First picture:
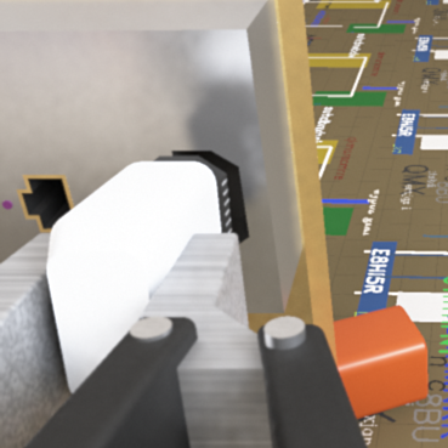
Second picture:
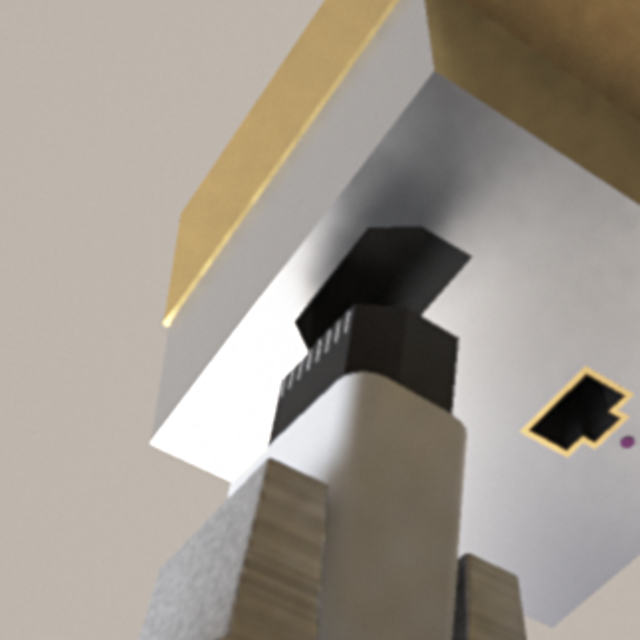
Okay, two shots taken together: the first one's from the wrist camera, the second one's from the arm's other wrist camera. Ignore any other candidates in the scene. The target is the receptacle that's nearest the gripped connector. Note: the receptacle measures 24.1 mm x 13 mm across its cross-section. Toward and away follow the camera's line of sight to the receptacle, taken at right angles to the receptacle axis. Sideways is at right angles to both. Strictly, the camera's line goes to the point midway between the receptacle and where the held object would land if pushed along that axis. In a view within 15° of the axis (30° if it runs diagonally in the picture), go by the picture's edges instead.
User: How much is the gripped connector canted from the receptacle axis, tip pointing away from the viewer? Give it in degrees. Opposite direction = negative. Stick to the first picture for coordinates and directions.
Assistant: 10
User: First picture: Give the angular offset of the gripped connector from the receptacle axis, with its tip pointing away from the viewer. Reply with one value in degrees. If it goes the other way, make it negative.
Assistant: 10
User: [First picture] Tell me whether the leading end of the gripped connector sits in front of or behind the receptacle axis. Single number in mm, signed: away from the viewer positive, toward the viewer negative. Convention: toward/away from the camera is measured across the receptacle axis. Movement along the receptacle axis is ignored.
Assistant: -2.7
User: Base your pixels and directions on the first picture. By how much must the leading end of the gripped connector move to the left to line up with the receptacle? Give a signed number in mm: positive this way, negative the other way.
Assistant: -1.5
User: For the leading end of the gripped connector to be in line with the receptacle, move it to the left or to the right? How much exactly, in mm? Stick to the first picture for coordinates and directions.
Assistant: 1.5 mm right
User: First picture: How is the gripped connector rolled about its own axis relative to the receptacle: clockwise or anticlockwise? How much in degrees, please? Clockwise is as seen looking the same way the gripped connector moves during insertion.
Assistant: 0 degrees
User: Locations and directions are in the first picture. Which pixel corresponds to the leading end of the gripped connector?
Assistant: x=198, y=213
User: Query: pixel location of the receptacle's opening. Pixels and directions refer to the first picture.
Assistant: x=213, y=203
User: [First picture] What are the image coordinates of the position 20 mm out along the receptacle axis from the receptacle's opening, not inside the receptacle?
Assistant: x=186, y=254
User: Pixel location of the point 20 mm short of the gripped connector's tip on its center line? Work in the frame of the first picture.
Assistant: x=168, y=251
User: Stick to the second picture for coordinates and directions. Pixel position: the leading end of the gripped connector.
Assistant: x=359, y=365
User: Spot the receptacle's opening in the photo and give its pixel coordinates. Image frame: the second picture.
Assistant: x=372, y=300
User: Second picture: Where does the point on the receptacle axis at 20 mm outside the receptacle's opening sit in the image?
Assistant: x=377, y=402
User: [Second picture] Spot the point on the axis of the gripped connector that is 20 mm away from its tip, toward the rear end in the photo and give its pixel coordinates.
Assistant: x=339, y=494
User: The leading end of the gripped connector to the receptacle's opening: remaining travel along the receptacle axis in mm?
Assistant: 10.0 mm
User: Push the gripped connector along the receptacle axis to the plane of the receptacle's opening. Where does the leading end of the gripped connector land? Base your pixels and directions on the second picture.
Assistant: x=357, y=316
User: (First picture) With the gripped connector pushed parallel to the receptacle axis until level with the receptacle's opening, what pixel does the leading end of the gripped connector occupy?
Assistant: x=211, y=189
